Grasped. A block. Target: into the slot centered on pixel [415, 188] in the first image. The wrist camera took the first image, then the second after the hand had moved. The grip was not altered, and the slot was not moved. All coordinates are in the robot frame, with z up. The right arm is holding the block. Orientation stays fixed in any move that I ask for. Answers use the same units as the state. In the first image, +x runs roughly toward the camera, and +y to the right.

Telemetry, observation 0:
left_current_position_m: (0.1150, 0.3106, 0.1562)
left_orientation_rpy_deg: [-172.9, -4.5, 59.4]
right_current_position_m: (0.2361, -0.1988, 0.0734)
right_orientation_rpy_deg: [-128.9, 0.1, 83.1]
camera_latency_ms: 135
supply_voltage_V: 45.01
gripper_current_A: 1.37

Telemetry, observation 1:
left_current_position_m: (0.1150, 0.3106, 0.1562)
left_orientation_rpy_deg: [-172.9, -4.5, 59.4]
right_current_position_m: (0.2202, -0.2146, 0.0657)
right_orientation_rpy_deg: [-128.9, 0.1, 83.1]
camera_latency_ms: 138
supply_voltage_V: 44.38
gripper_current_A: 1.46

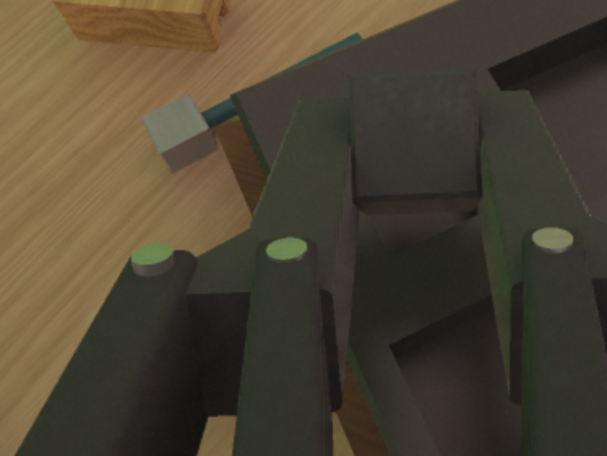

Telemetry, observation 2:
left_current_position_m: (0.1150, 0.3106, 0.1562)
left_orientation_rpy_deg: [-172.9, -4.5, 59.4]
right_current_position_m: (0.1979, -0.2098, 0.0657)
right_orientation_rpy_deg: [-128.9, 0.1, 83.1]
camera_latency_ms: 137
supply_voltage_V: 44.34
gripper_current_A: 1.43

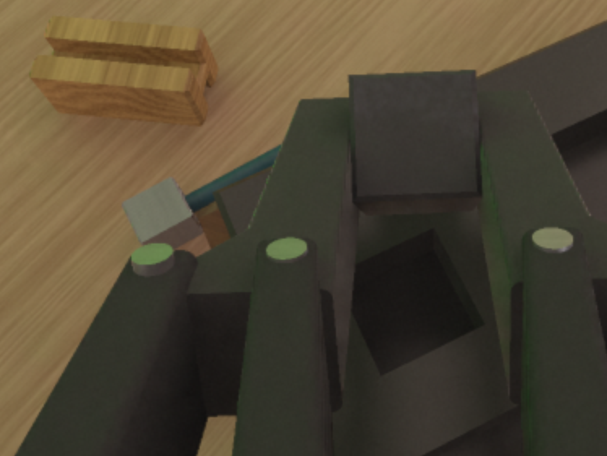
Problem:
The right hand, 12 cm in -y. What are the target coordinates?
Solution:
(0.1979, -0.3298, 0.0657)
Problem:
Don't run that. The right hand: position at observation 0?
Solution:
(0.2361, -0.1988, 0.0734)
